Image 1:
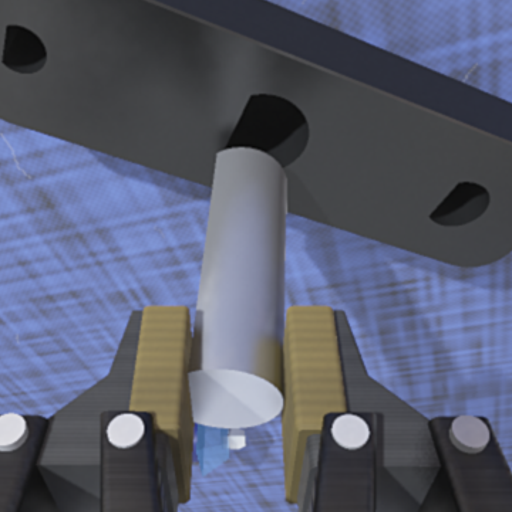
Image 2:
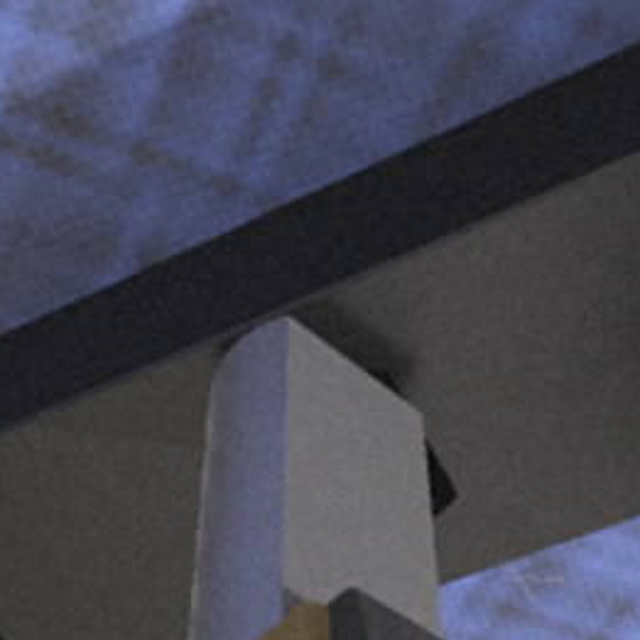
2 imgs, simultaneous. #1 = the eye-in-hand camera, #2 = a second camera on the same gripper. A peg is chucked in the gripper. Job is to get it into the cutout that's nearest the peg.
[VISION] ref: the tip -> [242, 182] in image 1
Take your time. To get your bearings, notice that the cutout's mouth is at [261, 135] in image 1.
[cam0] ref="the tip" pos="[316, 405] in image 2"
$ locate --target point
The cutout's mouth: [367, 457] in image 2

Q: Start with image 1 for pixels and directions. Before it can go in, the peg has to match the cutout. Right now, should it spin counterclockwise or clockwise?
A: clockwise
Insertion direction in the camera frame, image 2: [0.03, -0.68, 0.73]
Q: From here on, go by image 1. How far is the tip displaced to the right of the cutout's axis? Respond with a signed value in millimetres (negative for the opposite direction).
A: -3.8
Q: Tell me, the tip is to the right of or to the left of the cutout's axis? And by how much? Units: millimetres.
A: 3.8 mm left
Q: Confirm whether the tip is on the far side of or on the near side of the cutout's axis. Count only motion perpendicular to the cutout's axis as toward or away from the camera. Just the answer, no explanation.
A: Far side
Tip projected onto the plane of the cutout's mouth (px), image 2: [317, 378]
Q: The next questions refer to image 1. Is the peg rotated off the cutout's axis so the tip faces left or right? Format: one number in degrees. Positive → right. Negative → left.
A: +2
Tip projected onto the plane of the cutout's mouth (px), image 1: [243, 170]
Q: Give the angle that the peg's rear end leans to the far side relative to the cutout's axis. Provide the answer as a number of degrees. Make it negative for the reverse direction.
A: 0
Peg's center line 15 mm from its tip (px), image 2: [316, 511]
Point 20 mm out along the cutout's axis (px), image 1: [261, 200]
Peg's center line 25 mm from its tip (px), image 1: [235, 270]
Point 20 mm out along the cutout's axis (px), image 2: [368, 605]
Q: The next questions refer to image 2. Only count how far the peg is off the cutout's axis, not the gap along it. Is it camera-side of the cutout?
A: Yes.
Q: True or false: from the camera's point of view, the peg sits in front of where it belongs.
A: True
